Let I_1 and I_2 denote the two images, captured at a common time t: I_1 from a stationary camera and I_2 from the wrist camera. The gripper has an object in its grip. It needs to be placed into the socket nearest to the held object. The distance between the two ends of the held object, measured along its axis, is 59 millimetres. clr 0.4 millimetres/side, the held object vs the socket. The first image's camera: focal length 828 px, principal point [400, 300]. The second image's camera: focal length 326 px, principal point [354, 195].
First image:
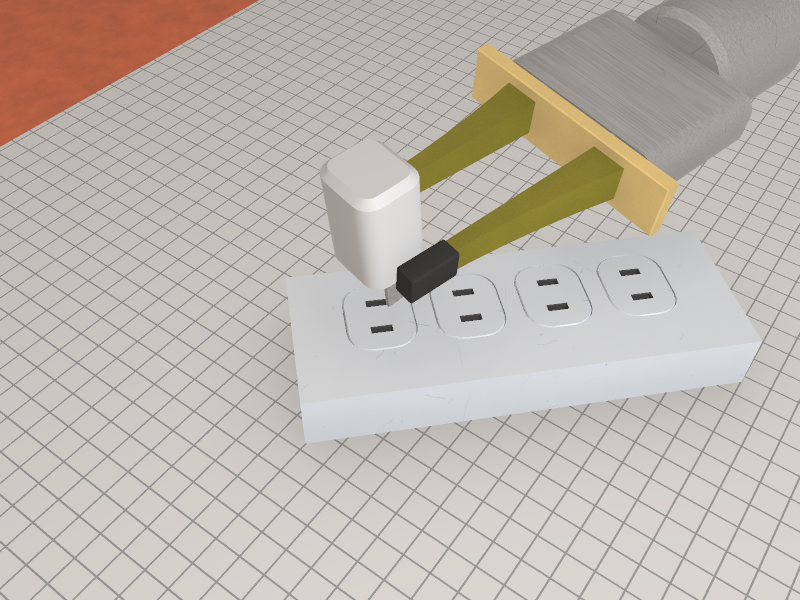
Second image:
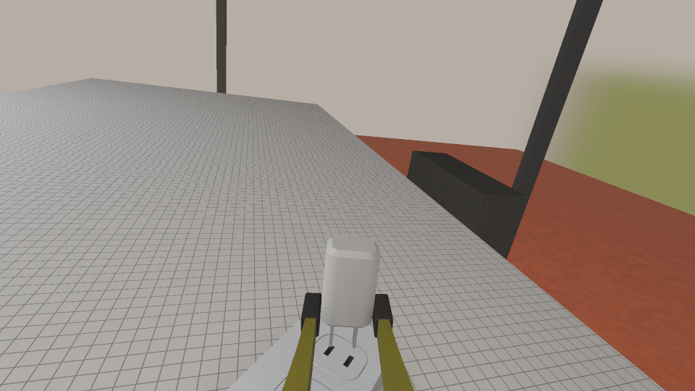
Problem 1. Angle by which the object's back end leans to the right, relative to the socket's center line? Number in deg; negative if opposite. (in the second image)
-3
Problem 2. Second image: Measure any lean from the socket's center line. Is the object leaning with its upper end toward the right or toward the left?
Its upper end is leaning toward the left.
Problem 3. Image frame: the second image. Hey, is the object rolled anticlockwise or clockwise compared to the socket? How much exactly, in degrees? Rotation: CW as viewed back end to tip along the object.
Anticlockwise, 29 degrees
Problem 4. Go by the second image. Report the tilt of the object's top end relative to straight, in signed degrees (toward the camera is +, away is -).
-7°
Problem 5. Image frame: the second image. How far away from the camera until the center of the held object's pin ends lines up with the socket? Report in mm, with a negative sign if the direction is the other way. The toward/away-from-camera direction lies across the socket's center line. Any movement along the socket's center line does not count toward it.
2
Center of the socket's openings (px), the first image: [379, 315]
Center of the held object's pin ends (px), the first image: [383, 290]
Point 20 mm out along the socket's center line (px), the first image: [378, 276]
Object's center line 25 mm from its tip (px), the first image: [377, 244]
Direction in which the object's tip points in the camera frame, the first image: [0.06, 0.60, 0.80]
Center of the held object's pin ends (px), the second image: [342, 344]
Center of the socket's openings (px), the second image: [338, 355]
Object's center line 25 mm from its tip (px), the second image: [346, 303]
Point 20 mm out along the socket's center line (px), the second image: [343, 328]
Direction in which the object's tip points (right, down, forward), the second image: [-0.11, 0.96, 0.25]
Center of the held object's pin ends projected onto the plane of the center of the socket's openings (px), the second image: [339, 359]
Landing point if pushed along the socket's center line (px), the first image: [383, 312]
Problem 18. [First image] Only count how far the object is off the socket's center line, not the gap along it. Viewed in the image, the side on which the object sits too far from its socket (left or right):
Right
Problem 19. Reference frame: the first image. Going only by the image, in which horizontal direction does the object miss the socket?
Rightward
